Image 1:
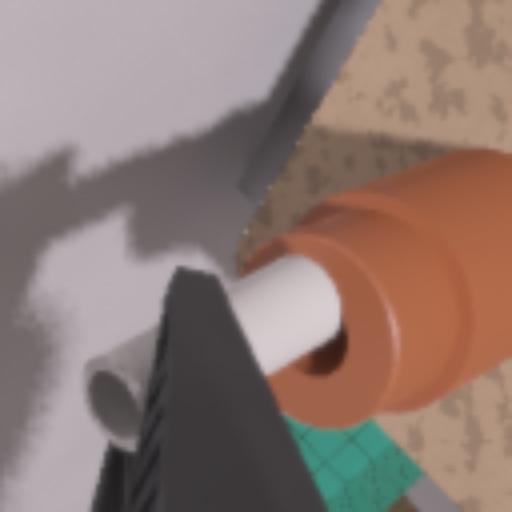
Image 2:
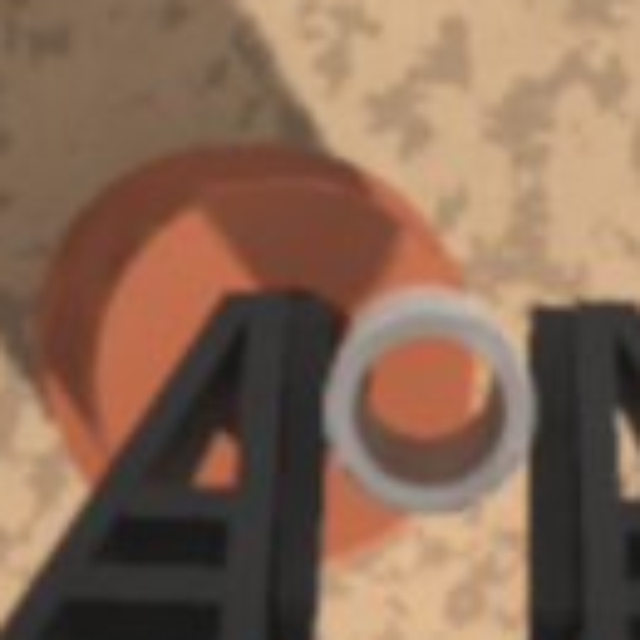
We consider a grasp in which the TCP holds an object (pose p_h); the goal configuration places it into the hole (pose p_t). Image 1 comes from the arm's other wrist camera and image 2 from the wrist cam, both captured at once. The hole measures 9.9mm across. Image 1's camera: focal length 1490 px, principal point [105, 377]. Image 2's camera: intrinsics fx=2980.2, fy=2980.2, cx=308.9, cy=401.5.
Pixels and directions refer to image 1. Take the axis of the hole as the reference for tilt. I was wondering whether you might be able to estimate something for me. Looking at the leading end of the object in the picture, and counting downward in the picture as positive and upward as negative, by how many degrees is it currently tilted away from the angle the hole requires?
-4°

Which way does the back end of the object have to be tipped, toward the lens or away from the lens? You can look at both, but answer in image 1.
Toward the lens

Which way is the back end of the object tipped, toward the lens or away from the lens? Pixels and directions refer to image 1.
Away from the lens

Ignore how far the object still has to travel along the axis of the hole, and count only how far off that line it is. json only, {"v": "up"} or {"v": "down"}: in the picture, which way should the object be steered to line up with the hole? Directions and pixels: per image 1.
{"v": "down"}

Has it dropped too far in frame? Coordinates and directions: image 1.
No

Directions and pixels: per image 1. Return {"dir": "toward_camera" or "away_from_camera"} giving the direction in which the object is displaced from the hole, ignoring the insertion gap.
{"dir": "toward_camera"}

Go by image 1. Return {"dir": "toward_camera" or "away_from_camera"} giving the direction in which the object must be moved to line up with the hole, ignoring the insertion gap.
{"dir": "away_from_camera"}

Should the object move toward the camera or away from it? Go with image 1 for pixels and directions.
away
